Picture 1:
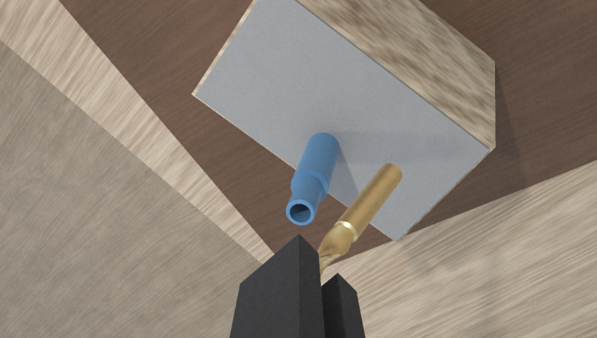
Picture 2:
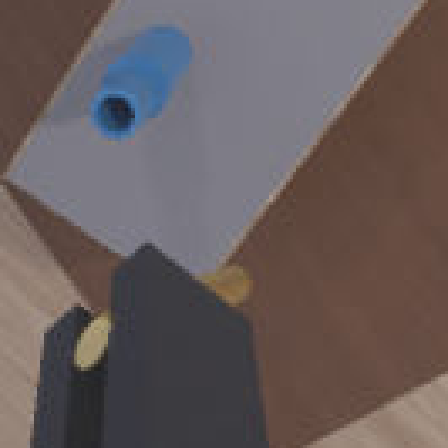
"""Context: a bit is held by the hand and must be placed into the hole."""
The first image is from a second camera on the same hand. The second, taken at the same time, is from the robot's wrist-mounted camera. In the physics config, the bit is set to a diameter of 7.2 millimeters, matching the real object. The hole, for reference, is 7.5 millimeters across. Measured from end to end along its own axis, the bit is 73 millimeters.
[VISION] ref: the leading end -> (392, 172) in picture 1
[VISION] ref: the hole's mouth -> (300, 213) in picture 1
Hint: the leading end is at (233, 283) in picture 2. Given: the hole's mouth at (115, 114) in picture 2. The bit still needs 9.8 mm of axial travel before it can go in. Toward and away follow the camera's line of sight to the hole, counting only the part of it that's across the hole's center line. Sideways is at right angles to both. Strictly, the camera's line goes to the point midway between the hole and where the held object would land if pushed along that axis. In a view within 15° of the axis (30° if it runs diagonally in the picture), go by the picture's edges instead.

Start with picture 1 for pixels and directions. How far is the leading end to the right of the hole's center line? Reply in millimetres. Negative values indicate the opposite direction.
26
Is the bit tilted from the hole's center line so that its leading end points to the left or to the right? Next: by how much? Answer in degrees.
right, 18 degrees
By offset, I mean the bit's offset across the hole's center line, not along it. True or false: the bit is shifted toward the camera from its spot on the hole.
True
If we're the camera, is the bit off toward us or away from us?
toward us
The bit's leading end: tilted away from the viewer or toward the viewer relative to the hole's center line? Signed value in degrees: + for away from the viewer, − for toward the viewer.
-11
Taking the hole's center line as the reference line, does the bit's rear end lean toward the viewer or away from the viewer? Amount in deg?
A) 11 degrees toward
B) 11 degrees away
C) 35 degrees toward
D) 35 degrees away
B
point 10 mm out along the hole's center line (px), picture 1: (294, 228)
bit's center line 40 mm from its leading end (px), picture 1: (331, 249)
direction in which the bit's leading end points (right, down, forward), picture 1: [0.50, -0.50, 0.71]
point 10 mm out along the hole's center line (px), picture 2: (103, 129)
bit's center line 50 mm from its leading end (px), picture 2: (152, 317)
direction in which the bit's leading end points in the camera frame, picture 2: [0.25, 0.01, 0.97]
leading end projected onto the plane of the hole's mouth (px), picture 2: (238, 262)
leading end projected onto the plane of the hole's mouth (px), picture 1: (393, 158)
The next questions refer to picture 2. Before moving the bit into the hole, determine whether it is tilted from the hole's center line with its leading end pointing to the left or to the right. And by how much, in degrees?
right, 15 degrees
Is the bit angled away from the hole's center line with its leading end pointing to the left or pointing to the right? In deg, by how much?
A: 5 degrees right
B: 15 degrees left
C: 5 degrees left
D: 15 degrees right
D
